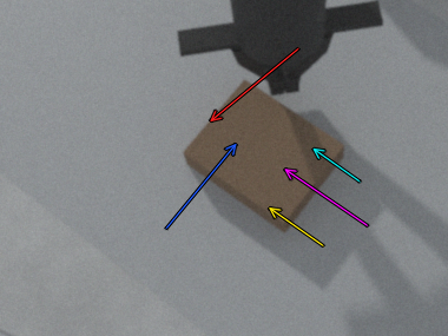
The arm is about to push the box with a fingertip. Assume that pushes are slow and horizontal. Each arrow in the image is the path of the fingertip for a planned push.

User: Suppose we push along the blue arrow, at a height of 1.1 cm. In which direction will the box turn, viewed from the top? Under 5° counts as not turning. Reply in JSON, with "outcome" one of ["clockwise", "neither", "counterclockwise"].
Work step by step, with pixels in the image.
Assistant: The push goes from (166, 228) to (235, 144).
In the image, it goes mostly up.
The center of mass is at (264, 154).
The push's line passes left of the center of mass.
Pushing up, left of the center of mass, turns it clockwise.
Answer: {"outcome": "clockwise"}
